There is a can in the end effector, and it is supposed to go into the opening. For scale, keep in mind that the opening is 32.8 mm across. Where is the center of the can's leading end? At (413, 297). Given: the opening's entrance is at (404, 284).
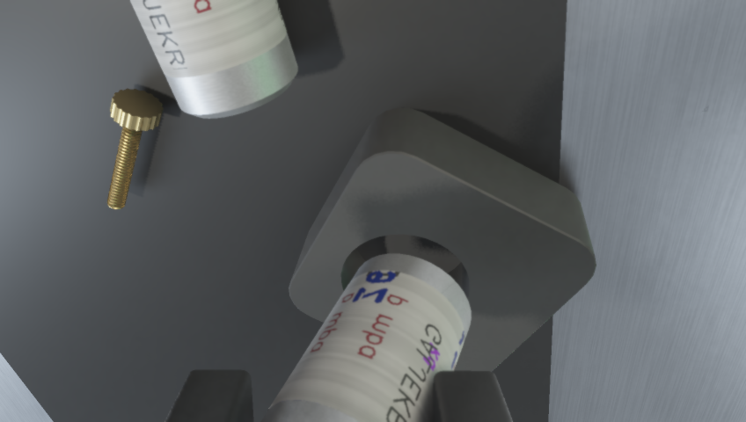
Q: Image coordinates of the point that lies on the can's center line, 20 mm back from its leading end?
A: (380, 363)
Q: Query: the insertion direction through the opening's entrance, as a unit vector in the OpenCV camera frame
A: [0.14, -0.58, 0.80]
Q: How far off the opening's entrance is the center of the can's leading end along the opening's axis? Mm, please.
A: 14 mm
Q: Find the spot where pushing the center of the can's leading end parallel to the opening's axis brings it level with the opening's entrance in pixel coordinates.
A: (417, 256)
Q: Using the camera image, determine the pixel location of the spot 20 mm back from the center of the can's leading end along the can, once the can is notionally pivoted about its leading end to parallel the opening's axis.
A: (405, 369)
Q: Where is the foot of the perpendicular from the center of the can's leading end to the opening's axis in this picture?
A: (399, 325)
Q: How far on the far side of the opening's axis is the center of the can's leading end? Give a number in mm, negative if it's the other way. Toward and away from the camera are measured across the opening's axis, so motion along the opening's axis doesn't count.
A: -10
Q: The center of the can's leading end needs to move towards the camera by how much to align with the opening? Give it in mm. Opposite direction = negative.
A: -10
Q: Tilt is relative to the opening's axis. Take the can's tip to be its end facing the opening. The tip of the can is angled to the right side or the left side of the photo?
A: It is angled to the right side.
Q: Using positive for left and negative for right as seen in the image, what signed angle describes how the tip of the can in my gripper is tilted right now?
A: -15°
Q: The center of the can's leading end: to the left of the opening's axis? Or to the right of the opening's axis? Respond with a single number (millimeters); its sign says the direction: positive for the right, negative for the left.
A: 2
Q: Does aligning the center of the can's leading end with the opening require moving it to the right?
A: no
